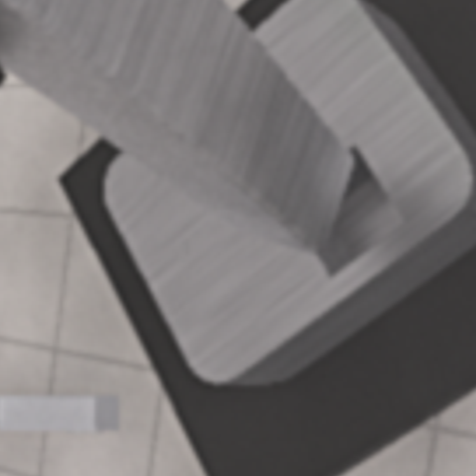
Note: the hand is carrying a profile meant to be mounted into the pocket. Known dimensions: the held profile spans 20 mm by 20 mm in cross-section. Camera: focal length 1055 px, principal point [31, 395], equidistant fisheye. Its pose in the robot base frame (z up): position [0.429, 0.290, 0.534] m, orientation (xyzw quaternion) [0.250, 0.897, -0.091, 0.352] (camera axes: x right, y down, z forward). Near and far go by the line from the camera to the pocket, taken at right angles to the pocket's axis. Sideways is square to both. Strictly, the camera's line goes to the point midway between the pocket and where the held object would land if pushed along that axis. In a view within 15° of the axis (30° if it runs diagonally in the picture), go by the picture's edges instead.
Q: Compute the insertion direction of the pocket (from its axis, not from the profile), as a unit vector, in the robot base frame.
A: [0.00, 0.00, -1.00]

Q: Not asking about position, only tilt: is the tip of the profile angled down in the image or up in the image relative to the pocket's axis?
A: down

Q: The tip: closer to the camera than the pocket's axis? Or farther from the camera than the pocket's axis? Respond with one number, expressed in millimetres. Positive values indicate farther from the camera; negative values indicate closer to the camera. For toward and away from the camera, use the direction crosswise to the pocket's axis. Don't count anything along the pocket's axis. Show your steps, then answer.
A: Tip at [290, 192], pocket at [343, 211]
Gap along the axis ≈ 27.4 mm
Pushed straight in, it lands at [353, 211]
Its miss has a component of 9.8 px closer to the camera
Scale that way ≈ 4.25 px/mm
Offset = 9.8 / 4.25 = 2.3 mm
Answer: -2.3

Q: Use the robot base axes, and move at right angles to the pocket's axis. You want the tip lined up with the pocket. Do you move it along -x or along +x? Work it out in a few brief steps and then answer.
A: Move down in the image ≈ 0.5 mm, along [0.78, 0.62, 0.00]
Move farther from the camera ≈ 2.3 mm, along [0.62, -0.78, 0.00]
x: 0.5 × 0.78 + 2.3 × 0.62 = 1.8 mm
Answer: +x

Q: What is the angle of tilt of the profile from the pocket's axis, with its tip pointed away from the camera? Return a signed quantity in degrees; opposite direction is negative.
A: 7

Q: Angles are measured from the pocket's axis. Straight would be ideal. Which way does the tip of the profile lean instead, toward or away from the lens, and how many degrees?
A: Away from the lens, 7°
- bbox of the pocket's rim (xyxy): [285, 144, 404, 278]
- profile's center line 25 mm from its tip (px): [244, 148]
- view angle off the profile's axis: 25°
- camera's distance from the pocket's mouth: 22.5 cm
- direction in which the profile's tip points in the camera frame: [0.52, 0.12, 0.84]
